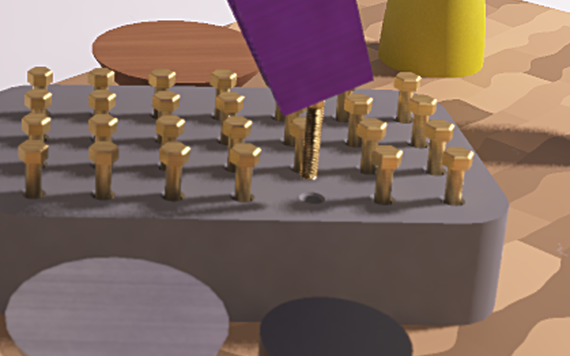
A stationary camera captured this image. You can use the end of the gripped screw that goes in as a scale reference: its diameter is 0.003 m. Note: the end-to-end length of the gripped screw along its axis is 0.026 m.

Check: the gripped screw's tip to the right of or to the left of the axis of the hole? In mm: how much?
Left, 1.1 mm
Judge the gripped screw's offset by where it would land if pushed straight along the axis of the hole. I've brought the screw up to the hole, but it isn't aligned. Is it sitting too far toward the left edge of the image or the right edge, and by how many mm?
The left edge, 1.1 mm
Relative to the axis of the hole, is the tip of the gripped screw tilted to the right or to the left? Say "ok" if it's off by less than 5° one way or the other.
ok
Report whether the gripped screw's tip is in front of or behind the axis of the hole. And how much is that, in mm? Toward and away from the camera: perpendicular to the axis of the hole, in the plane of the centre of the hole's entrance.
In front, 1.7 mm
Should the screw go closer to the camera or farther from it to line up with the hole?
Farther
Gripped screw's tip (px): (308, 176)
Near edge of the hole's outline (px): (311, 202)
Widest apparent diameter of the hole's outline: 20 px
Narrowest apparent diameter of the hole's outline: 9 px
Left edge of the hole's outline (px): (302, 196)
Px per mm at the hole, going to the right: 5.7
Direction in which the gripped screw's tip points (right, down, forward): [-0.03, 0.94, 0.35]
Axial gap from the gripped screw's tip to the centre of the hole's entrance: 5.1 mm
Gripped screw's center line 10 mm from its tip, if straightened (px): (312, 124)
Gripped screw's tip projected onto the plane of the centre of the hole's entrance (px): (305, 201)
